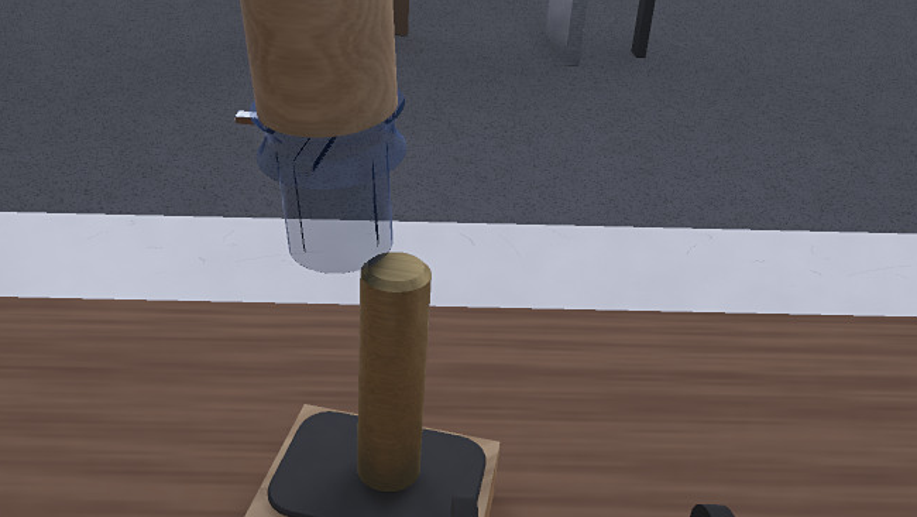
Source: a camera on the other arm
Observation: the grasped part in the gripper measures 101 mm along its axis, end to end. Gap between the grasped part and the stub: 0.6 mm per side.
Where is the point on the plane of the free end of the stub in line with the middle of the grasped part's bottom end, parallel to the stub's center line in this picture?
(341, 248)
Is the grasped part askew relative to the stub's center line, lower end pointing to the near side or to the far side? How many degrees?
5.0 deg to the far side
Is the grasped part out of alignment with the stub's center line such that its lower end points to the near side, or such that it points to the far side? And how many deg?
5.0 deg to the far side
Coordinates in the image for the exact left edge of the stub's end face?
(367, 265)
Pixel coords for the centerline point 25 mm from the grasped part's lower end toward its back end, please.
(330, 139)
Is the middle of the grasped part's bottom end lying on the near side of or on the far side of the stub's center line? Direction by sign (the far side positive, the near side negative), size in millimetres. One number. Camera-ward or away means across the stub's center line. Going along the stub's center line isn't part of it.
7
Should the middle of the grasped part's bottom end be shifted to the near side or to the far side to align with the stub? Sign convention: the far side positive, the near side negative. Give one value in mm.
-7
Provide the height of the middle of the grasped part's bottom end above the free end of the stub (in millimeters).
1
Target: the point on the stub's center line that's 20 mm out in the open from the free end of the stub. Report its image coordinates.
(399, 179)
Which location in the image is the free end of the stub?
(396, 266)
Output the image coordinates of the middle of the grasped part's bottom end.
(341, 242)
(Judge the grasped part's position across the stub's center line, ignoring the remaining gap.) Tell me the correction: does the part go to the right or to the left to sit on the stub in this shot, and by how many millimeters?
To the right, 12 millimeters
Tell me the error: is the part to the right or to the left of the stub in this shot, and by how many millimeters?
To the left, 12 millimeters
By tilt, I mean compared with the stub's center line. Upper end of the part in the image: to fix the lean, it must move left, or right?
right
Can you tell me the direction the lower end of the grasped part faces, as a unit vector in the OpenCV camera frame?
[0.04, 0.83, 0.55]
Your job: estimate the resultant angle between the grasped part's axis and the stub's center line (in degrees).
6.8
